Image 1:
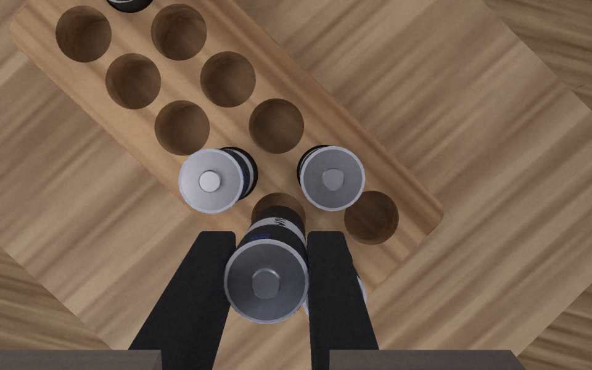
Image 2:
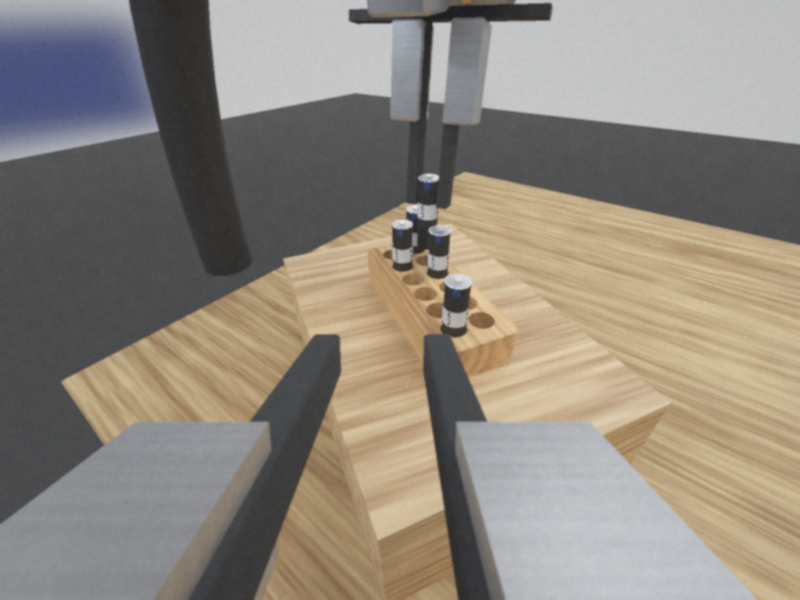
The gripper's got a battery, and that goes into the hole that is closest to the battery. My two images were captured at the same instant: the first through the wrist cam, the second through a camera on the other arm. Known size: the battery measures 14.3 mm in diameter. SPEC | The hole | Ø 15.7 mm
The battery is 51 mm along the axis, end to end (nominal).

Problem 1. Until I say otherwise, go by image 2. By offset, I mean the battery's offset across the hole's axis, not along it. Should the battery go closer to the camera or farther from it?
Closer
